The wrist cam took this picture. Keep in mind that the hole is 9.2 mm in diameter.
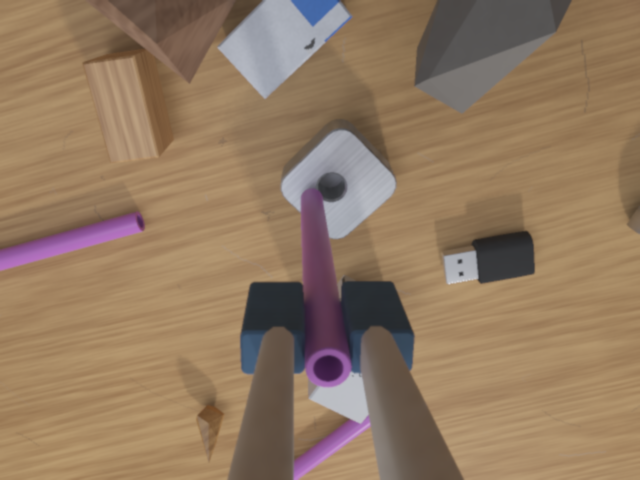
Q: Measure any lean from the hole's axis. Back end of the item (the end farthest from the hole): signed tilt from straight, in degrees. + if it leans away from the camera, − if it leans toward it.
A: -4.7°

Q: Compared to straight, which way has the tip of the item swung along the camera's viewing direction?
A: Away from the camera

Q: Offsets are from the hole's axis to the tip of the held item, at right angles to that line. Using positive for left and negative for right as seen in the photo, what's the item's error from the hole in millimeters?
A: +7 mm

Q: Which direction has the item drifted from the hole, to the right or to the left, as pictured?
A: It has drifted to the left.

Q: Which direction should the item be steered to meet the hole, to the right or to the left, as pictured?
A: It should be steered to the right.

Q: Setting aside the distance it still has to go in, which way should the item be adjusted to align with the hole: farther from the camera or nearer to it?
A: Nearer

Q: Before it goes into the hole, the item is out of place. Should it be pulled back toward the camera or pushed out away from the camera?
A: Pulled back

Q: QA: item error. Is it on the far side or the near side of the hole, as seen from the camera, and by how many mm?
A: Far side, 3 mm
